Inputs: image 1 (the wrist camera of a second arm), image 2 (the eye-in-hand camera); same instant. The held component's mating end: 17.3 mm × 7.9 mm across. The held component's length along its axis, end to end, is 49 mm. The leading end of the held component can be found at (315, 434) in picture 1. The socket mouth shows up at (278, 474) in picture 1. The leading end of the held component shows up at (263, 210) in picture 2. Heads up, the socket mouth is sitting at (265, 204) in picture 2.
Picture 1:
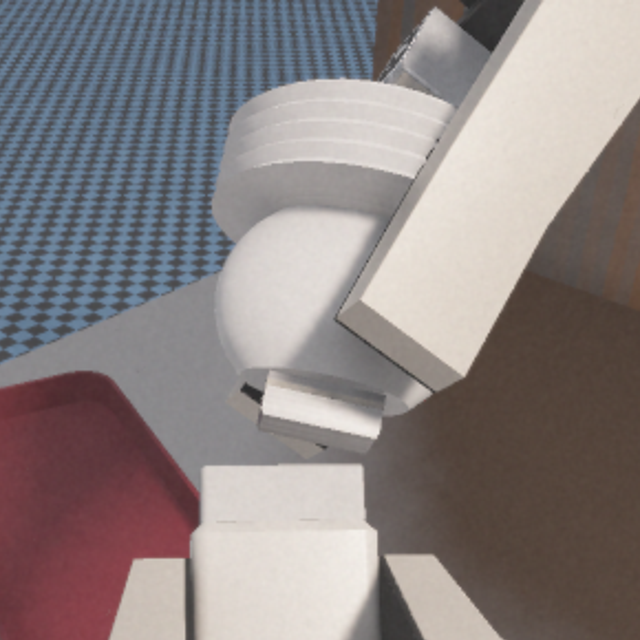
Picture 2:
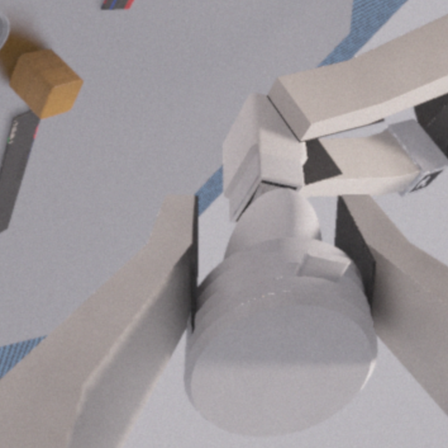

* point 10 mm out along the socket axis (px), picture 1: (276, 407)
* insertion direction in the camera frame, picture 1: [0.02, 0.98, -0.17]
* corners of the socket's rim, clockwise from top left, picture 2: (262, 180), (296, 187), (268, 227), (236, 220)
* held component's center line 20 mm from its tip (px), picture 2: (268, 268)
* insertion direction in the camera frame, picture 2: [-0.01, -0.77, 0.63]
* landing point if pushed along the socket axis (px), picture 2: (262, 189)
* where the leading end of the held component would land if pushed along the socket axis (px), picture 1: (316, 479)
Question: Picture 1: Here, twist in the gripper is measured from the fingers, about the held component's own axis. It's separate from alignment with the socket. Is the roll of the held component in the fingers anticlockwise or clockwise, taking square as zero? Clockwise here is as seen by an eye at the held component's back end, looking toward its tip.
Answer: clockwise
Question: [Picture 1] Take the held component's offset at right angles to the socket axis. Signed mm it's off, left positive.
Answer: -6 mm
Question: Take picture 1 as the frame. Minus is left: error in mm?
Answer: 6 mm
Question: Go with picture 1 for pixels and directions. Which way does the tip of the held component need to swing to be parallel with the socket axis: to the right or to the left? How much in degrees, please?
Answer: 12° right
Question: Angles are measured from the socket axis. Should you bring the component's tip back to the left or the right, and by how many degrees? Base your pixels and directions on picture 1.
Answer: The right, 12°
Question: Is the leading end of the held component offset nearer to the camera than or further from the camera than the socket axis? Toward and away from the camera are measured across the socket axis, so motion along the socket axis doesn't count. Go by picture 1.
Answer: further
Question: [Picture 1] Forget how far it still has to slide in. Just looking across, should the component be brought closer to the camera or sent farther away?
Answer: closer
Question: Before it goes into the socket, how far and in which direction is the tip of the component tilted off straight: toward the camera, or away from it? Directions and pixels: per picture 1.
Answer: 6° toward the camera
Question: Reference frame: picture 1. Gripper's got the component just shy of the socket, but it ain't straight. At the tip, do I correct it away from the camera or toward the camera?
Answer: Away
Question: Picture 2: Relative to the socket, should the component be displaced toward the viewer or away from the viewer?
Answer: Away from the viewer
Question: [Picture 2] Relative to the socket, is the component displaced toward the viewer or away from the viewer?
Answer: Toward the viewer
